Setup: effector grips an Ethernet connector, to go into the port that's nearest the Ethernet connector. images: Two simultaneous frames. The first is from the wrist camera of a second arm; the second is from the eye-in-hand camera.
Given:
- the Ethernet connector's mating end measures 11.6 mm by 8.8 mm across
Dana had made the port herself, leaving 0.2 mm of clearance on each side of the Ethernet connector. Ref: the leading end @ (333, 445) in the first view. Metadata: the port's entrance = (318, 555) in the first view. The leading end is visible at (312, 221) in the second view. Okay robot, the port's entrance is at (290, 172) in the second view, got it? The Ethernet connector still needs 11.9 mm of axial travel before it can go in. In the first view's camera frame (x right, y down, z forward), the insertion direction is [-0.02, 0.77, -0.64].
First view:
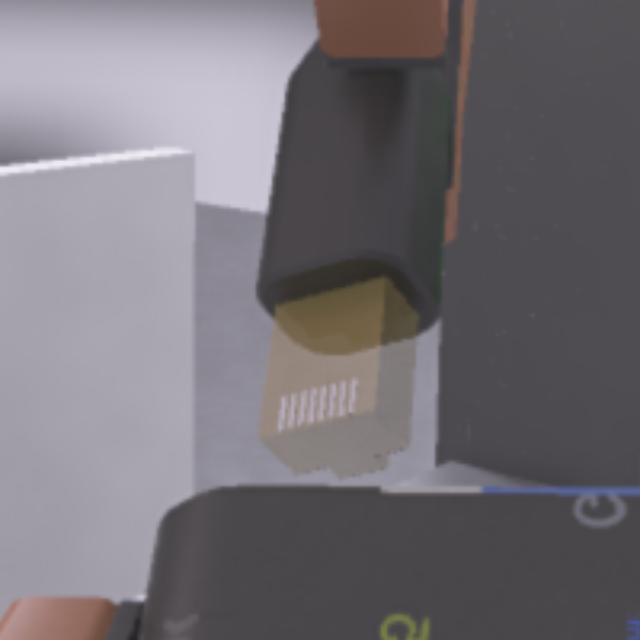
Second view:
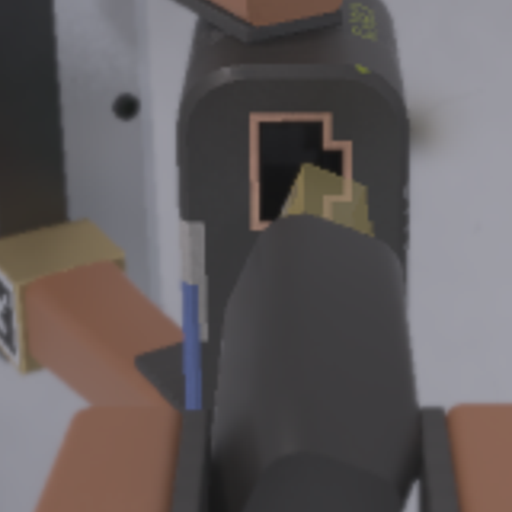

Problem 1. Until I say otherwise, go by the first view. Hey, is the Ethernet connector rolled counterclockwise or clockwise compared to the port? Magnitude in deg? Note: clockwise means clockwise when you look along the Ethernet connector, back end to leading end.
clockwise, 23°
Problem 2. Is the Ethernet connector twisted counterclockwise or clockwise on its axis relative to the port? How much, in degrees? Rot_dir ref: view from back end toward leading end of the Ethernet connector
clockwise, 23°
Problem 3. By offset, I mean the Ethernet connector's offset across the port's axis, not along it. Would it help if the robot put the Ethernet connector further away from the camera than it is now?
No
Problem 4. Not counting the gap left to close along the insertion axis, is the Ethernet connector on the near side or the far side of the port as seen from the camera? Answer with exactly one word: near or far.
far
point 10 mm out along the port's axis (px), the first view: (329, 450)
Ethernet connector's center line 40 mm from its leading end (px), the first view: (367, 116)
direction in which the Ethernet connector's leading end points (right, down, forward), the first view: [-0.02, 0.77, -0.64]
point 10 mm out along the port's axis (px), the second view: (289, 213)
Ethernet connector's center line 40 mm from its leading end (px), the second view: (314, 457)
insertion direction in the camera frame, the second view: [-0.01, -0.32, 0.95]
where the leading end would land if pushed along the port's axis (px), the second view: (311, 171)
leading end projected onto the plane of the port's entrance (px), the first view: (320, 569)
